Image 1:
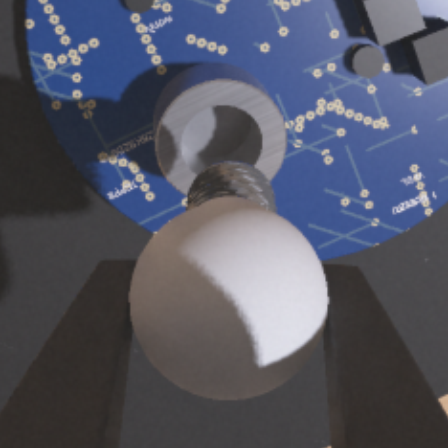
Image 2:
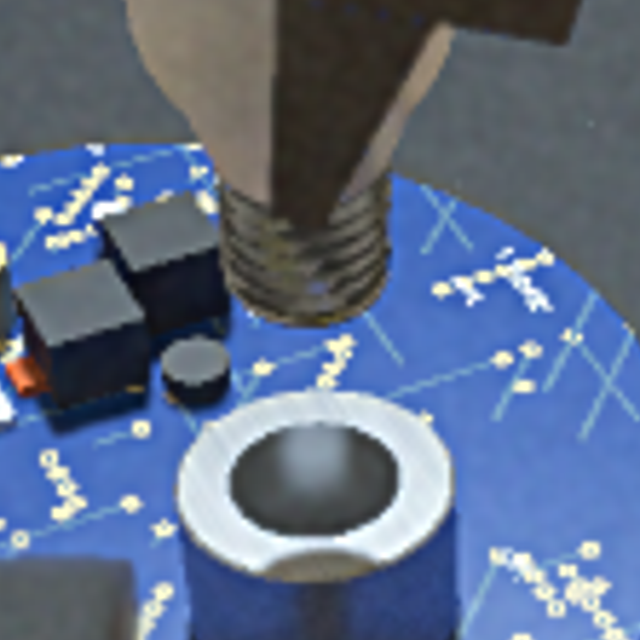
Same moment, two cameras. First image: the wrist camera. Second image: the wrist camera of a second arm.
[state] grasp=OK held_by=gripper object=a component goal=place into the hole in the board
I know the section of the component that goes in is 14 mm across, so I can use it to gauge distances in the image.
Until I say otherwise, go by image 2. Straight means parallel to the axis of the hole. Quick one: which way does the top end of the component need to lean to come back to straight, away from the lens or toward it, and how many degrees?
Away from the lens, 8°
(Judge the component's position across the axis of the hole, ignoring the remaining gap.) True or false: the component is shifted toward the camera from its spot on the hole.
True
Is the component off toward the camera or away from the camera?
toward the camera
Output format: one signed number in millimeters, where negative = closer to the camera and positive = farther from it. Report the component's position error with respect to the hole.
-1
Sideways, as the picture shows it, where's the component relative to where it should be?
Too far right
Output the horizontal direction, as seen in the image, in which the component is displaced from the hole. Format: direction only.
right
